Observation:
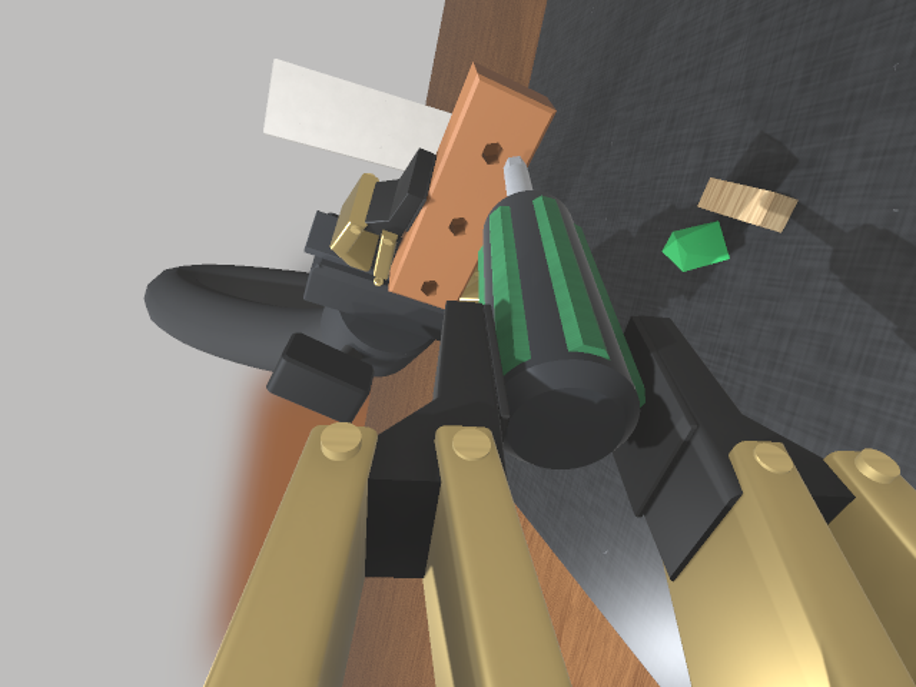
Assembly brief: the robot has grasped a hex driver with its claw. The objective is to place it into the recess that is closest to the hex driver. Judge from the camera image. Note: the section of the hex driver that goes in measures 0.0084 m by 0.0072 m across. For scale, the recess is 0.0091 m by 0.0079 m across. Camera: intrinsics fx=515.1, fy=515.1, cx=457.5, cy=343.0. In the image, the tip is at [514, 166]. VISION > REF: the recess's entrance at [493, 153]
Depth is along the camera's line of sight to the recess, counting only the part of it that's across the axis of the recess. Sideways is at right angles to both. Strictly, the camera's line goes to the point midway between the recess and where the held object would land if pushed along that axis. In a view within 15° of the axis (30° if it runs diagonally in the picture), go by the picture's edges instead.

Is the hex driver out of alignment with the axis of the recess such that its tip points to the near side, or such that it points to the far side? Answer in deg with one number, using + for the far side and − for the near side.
+4

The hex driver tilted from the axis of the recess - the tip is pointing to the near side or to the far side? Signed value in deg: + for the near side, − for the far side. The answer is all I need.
-4

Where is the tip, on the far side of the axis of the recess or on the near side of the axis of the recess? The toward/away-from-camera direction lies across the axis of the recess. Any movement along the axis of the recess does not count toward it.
far side

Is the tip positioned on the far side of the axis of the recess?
yes

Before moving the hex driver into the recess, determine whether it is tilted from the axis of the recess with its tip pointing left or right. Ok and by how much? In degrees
3 degrees right

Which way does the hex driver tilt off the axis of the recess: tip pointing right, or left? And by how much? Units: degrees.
3 degrees right

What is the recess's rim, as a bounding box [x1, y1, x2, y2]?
[481, 142, 504, 164]

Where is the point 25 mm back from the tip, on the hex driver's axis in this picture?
[519, 191]

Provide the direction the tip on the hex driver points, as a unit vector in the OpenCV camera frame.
[0.03, -0.60, 0.80]

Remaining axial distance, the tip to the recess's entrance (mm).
10.6 mm

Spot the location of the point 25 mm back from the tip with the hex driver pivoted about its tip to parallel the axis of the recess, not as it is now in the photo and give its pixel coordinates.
[525, 194]

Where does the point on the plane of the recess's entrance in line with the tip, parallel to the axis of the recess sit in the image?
[511, 156]
